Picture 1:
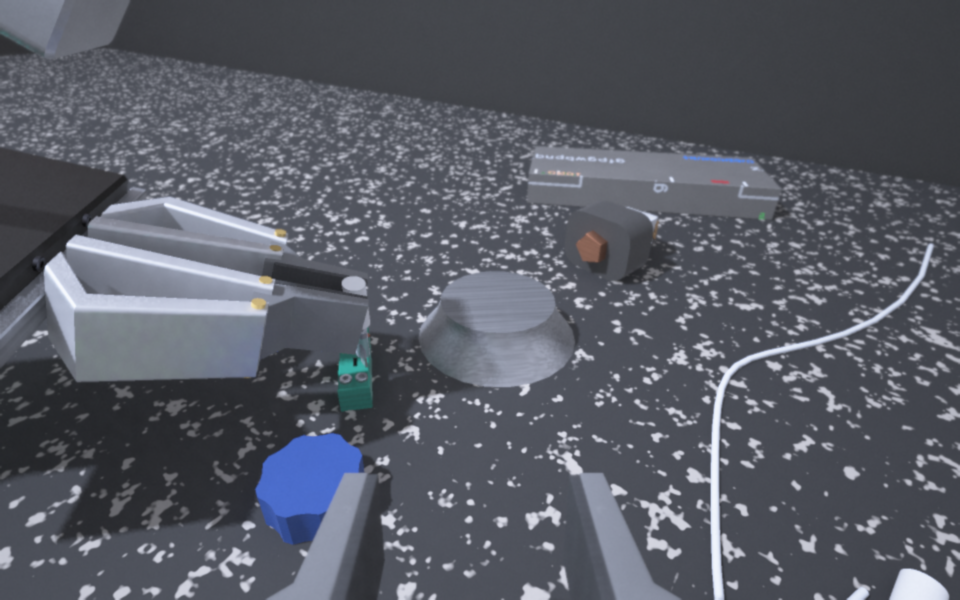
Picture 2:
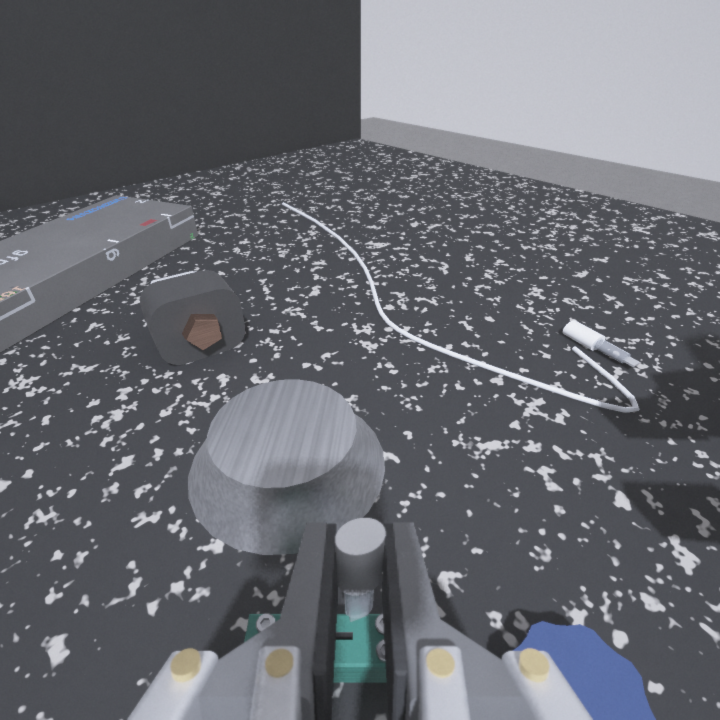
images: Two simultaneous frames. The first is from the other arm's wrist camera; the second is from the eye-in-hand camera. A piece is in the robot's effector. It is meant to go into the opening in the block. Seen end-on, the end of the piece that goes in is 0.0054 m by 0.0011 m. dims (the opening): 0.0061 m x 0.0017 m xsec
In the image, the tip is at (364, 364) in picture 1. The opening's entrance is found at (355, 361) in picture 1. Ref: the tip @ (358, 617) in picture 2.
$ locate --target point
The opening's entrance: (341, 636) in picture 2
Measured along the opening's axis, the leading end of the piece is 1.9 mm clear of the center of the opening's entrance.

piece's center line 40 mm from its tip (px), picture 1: (354, 286)
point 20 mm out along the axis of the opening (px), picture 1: (350, 325)
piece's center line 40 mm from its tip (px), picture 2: (360, 539)
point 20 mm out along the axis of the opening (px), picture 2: (339, 602)
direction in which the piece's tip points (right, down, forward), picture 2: [-0.01, 0.79, 0.61]
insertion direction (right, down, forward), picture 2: [0.00, 0.79, 0.61]
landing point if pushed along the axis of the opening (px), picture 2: (358, 620)
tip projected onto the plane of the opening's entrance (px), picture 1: (365, 367)

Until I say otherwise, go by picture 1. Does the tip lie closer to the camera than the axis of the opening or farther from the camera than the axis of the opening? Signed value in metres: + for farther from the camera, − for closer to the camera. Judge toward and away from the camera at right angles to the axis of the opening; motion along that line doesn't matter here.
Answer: -0.0051

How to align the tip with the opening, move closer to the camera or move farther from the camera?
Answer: farther

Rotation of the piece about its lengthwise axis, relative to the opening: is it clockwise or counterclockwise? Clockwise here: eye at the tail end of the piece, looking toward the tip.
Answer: counterclockwise

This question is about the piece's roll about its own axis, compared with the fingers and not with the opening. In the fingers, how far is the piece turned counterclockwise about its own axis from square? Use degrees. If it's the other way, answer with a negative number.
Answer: 20

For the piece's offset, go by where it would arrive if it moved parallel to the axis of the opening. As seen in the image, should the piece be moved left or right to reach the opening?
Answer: Left

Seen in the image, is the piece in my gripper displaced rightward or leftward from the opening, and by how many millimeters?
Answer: Rightward, 3.8 mm
